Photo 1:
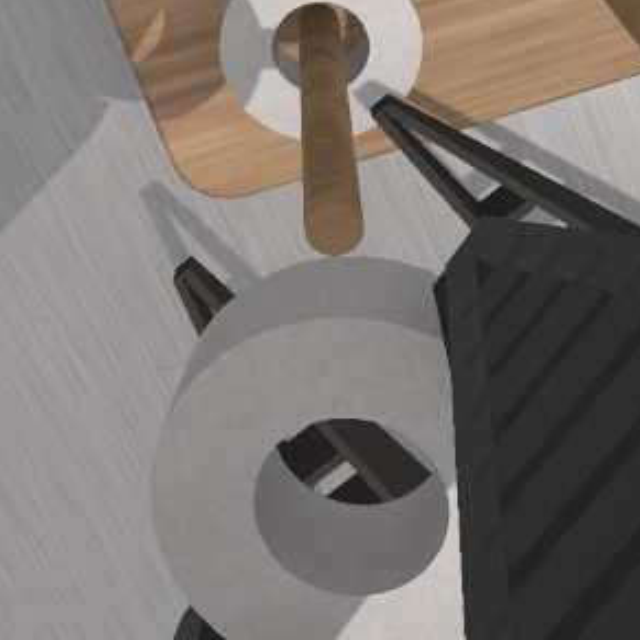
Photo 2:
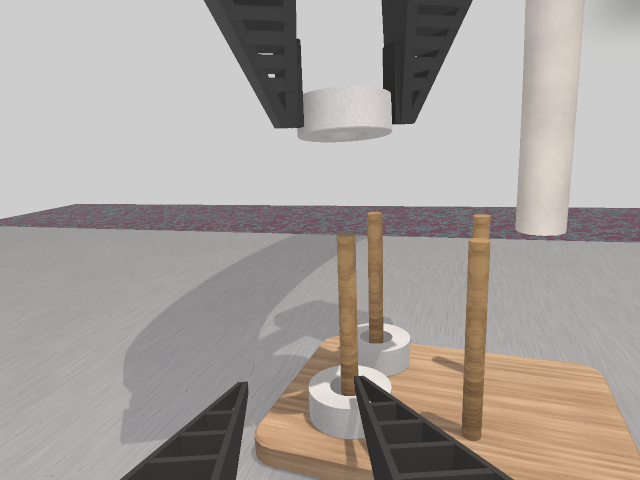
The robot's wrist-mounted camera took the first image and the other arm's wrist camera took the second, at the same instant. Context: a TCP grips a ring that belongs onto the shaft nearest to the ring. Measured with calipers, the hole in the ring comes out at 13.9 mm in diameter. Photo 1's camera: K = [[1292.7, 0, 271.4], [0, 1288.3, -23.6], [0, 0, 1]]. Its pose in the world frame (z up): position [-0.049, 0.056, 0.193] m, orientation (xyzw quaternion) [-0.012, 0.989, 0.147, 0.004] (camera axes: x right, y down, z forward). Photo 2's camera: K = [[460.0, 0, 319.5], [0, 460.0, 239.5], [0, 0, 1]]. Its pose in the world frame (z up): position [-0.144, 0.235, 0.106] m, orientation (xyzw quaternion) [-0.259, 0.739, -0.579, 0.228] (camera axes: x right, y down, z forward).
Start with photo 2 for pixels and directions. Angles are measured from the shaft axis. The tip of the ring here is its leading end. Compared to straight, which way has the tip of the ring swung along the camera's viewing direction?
Toward the camera

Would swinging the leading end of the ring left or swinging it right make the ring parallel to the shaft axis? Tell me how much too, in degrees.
1.3° left

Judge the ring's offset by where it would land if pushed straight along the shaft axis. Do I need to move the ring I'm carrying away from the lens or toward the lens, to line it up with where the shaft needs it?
I need to move it away from the lens.

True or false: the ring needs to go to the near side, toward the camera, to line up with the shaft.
False
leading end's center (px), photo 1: (358, 425)
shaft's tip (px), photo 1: (334, 229)
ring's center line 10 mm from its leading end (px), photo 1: (351, 498)
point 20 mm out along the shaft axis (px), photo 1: (342, 338)
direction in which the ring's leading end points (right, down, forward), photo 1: [0.12, -0.18, 0.98]
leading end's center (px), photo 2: (344, 135)
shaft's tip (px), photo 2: (346, 234)
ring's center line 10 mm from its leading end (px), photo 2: (343, 102)
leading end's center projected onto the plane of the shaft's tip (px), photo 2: (347, 235)
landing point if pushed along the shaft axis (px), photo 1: (342, 234)

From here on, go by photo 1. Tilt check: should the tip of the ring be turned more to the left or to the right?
left

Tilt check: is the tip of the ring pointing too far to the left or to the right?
right

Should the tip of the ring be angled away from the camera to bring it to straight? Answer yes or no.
no
